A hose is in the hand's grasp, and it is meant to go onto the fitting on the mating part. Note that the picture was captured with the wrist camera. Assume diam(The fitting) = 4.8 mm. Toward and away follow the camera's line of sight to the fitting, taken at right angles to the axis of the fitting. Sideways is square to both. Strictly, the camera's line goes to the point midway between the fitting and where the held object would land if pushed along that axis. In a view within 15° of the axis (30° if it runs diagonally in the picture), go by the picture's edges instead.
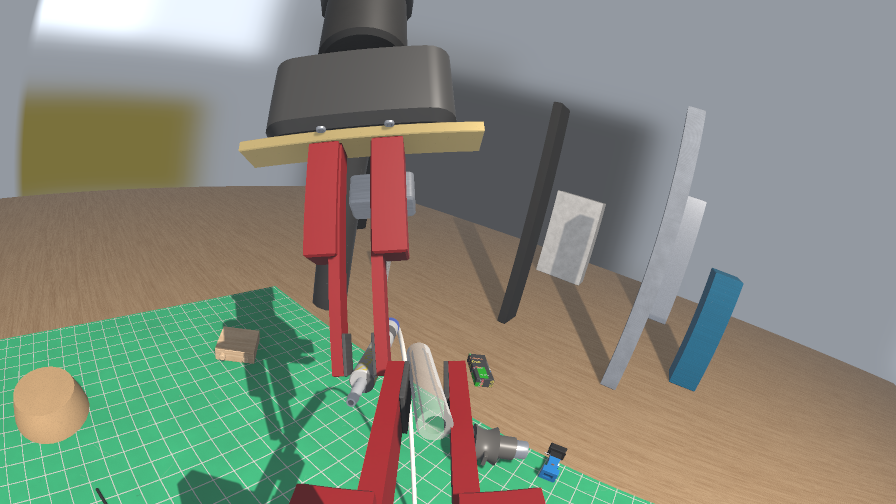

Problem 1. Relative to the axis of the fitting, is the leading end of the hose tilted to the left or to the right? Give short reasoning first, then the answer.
Leading end at (418, 353)
30 mm back along its center line: (426, 389)
If it were straight, that would be at (412, 388)
The difference has a component of 13.9 px to the right
At about 3.56 px/mm, that's 13.9 / 3.56 = 3.9 mm
Its rear end leans asin(3.9 / 30) = 7° that way, so its leading end points to the left
Final answer: left
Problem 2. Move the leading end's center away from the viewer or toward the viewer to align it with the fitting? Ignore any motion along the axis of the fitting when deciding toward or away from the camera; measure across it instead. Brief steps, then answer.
Leading end at (418, 353), fitting at (350, 402)
Gap along the axis ≈ 1.2 mm
Pushed straight on, it lands at (418, 352)
Its miss has a component of 71.6 px toward the viewer
Scale that way ≈ 2.39 px/mm
Offset = 71.6 / 2.39 = 30.0 mm
Final answer: away
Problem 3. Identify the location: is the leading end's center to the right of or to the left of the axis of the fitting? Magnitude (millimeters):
right, 16.8 mm
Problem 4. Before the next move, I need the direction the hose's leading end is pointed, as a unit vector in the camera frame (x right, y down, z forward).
[-0.14, -0.05, 0.99]
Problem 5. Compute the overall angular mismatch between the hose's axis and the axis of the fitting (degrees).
8 degrees
